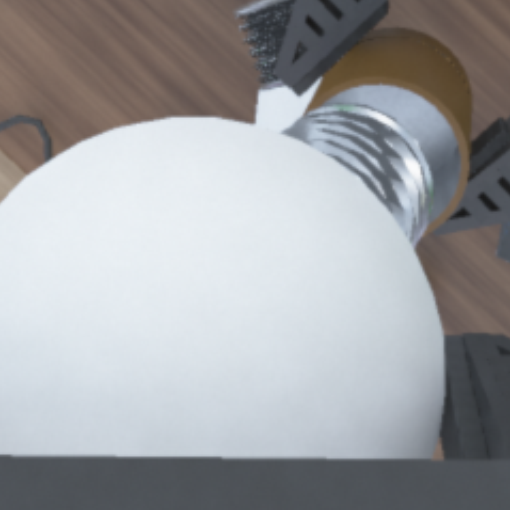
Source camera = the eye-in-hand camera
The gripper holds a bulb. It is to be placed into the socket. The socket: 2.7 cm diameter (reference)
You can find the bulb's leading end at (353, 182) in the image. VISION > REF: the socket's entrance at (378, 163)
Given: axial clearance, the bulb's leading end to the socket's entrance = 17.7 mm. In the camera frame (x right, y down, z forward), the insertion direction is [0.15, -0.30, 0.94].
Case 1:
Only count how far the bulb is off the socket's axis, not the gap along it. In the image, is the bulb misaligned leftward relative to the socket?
Yes
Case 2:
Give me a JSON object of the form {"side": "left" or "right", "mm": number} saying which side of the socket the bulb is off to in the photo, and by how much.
{"side": "left", "mm": 2.9}
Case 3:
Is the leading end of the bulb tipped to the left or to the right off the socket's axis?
Right
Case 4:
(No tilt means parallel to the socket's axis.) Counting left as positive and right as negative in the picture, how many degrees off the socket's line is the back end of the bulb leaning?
10°
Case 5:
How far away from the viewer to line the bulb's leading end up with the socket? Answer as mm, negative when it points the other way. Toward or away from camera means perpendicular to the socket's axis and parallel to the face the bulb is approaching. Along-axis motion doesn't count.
2.6
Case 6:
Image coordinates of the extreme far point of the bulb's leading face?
(334, 249)
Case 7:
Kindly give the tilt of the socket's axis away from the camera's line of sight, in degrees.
21°
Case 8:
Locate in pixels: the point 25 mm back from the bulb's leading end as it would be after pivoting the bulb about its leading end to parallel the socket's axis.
(331, 251)
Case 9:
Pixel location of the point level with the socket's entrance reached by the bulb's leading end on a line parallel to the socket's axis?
(365, 143)
